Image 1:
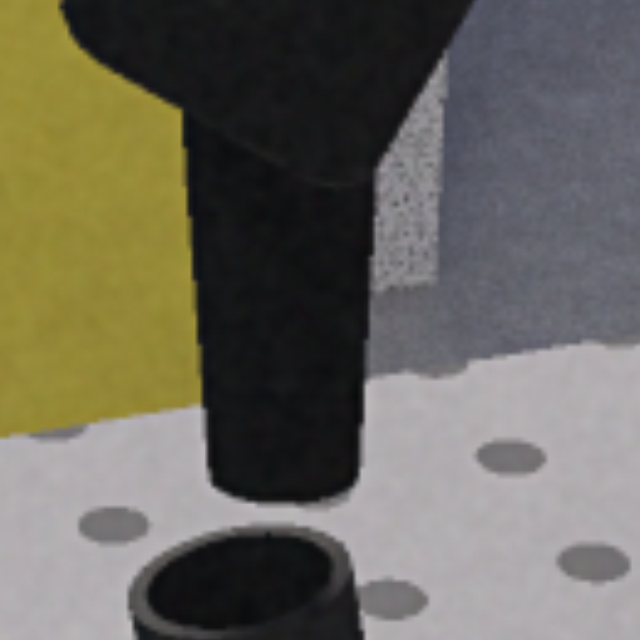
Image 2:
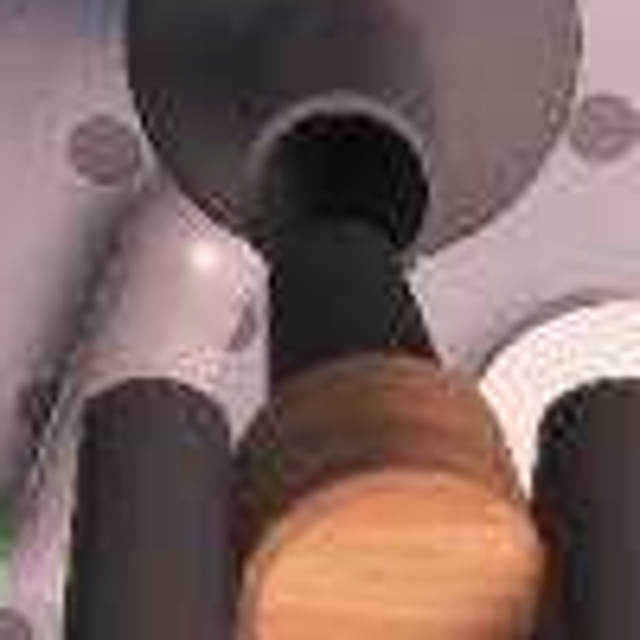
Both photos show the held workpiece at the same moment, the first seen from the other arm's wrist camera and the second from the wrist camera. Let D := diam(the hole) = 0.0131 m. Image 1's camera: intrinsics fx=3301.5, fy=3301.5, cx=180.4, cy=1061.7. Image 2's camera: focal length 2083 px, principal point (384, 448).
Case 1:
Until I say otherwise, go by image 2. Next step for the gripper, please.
Tilt the held workpiece's tail end 6° left and 7° to the near side, pivoting on its leading end. Move the held workpiece 5 mm to the near side. Then push it straight in.
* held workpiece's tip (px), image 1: (284, 474)
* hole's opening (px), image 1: (239, 580)
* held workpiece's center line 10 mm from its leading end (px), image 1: (282, 330)
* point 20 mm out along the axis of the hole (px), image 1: (188, 311)
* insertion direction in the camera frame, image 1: [0.17, 0.79, 0.59]
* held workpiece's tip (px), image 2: (335, 285)
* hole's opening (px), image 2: (341, 196)
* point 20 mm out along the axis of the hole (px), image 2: (336, 272)
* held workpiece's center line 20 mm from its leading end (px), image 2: (359, 414)
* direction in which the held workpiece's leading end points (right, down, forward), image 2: [-0.10, -0.48, 0.87]
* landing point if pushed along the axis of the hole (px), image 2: (337, 254)
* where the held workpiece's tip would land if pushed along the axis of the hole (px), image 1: (302, 579)
